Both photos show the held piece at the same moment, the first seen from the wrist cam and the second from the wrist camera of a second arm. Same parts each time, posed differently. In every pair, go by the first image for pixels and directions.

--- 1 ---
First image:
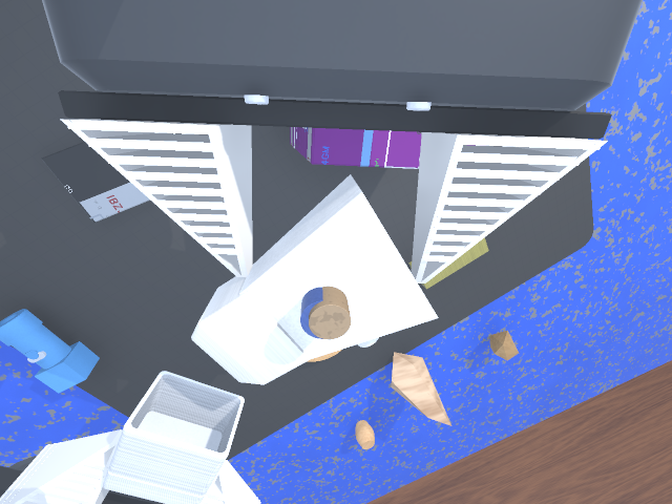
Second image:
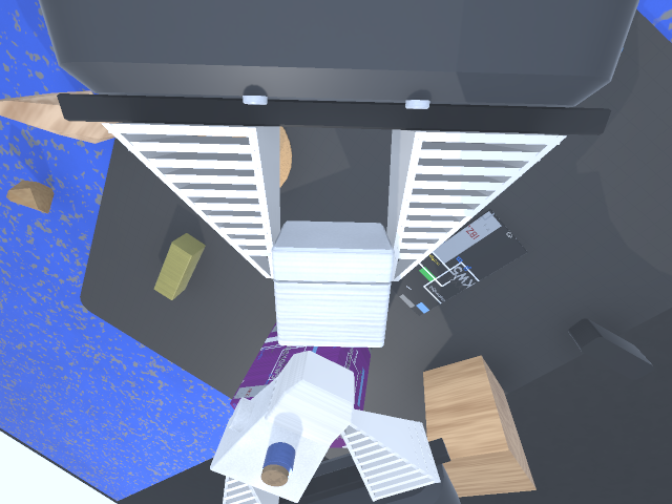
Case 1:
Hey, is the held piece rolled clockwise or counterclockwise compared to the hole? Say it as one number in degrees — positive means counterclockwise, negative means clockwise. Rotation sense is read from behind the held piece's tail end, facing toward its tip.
3
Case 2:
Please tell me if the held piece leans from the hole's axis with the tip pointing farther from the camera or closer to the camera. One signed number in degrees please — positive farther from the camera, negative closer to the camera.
-2
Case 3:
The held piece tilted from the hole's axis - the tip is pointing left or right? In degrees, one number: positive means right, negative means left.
-30
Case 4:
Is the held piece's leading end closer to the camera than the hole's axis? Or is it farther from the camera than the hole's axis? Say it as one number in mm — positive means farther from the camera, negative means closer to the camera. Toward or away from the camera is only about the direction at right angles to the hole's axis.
4.0
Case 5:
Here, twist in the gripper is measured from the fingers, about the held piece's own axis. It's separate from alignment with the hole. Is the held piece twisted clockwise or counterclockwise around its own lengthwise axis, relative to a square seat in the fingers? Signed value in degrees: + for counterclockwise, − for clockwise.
7
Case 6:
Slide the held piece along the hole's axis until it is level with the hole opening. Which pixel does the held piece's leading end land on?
(196, 401)

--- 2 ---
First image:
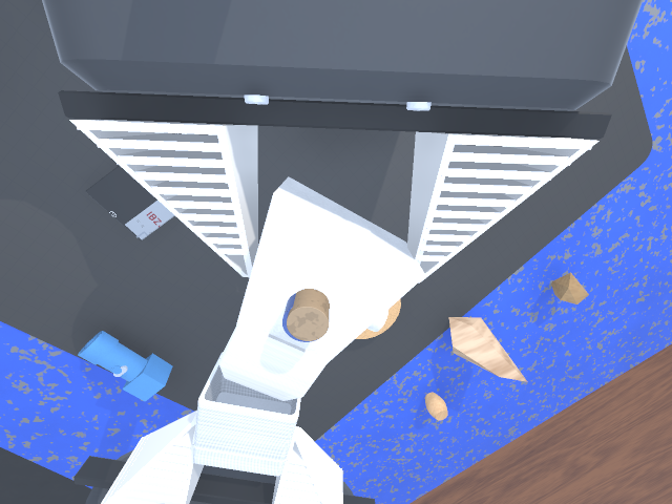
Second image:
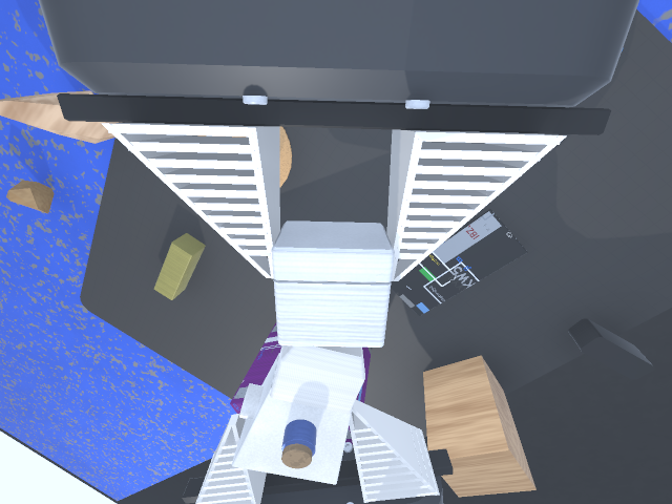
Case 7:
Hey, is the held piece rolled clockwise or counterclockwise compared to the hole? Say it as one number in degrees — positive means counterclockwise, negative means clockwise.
0
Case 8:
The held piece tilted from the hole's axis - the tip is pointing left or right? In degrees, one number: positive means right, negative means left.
-15
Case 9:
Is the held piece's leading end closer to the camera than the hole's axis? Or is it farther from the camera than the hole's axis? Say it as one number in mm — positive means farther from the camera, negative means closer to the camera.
0.0
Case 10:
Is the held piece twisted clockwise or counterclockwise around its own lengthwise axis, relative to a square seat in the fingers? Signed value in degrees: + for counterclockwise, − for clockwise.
0
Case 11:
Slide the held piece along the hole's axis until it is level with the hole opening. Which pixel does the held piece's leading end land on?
(258, 381)

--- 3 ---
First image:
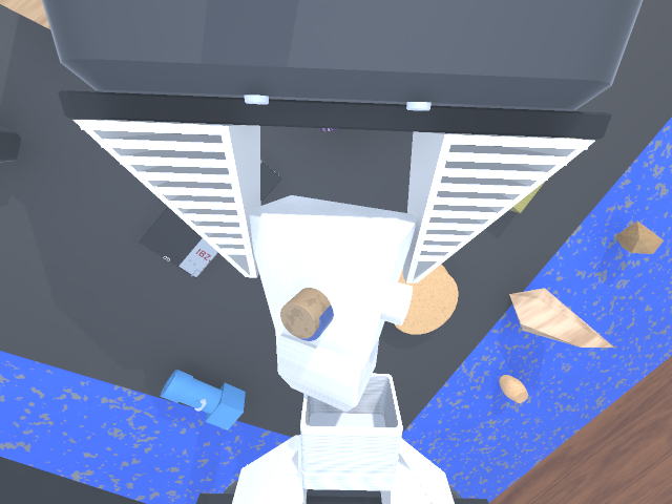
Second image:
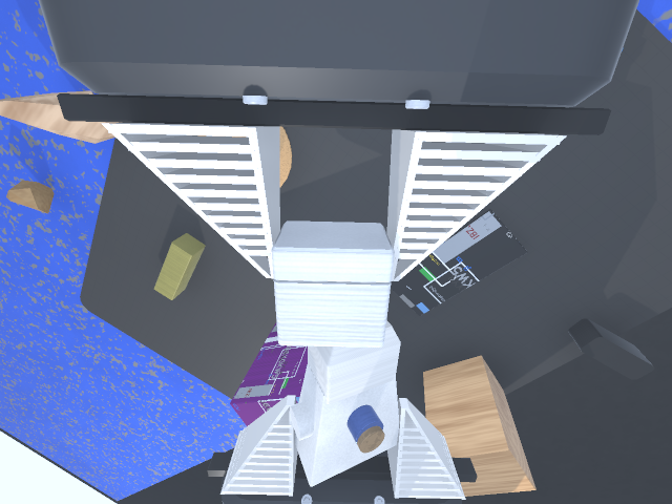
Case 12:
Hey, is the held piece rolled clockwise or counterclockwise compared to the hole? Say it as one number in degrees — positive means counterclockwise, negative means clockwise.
-25
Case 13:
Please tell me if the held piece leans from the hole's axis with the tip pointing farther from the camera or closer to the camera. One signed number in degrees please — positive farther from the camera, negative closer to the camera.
0
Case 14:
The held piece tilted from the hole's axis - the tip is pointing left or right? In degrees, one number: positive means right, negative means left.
-1
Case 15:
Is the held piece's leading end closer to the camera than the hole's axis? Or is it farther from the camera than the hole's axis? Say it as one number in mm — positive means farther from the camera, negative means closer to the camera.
4.2
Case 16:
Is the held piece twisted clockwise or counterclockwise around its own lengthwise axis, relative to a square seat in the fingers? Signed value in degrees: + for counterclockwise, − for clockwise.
-25
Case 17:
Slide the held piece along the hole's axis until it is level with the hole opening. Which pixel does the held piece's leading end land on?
(327, 387)

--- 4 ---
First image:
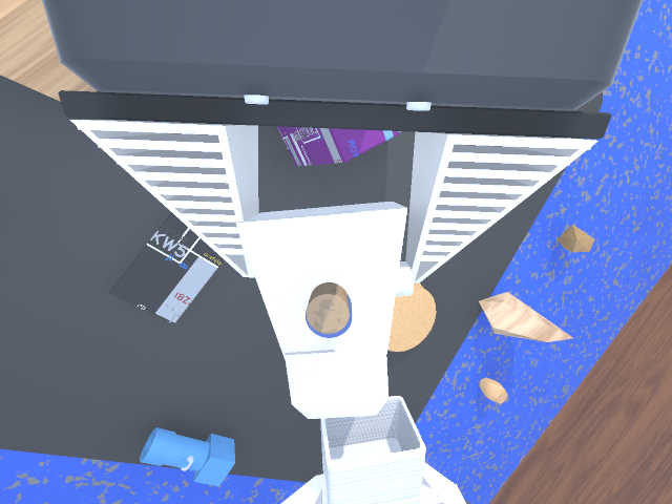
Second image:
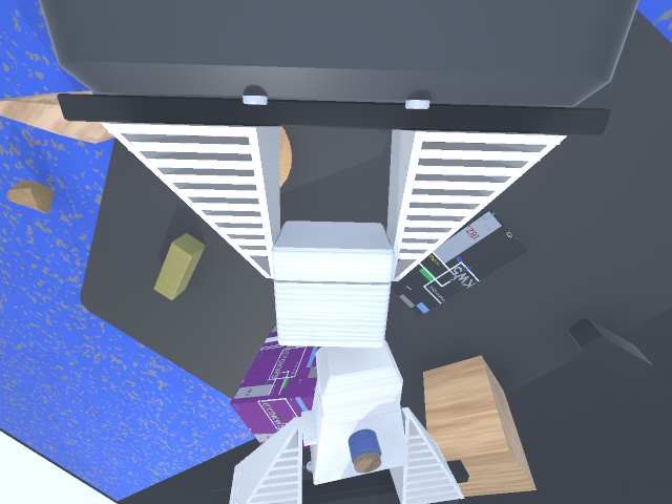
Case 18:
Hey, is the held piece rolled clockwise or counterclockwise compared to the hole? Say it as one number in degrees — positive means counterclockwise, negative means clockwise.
-10
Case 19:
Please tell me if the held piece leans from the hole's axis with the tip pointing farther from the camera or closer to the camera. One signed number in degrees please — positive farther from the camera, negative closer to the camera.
-6
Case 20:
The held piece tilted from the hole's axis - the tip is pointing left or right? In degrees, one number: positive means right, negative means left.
4
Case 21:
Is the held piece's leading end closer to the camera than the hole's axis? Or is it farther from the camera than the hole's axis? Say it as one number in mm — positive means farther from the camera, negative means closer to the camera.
-1.8
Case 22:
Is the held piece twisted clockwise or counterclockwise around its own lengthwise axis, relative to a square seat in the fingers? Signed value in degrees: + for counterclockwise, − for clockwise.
-2
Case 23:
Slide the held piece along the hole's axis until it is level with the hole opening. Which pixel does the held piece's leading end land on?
(342, 429)

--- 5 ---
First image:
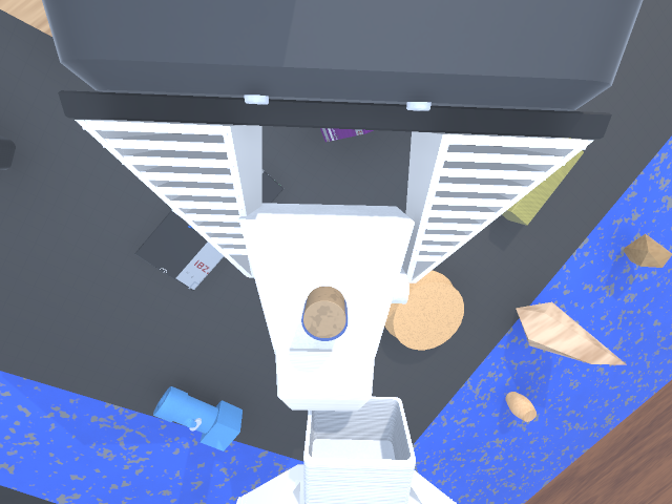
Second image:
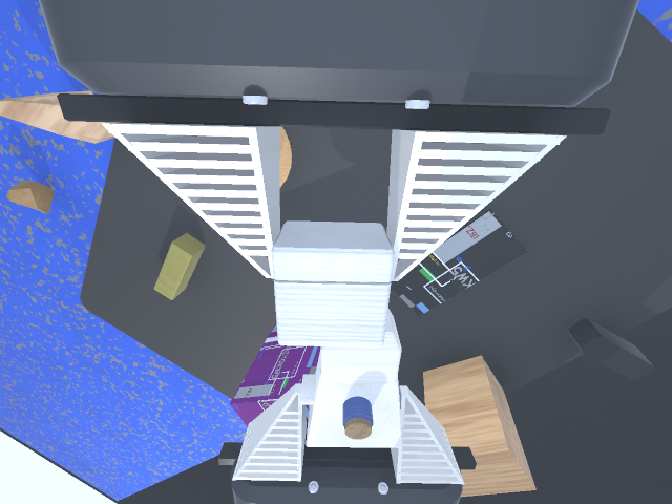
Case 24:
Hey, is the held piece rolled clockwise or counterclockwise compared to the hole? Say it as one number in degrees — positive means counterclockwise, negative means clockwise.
0
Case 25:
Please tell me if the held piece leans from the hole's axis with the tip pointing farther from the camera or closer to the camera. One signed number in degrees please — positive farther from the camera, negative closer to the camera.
-4
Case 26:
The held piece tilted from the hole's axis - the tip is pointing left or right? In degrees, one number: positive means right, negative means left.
1
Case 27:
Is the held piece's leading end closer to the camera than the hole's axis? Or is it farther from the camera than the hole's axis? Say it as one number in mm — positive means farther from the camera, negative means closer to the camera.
8.8
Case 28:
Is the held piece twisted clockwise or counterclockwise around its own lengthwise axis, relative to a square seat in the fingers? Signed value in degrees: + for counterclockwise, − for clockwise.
0
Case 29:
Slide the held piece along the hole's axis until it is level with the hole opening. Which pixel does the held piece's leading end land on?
(325, 400)
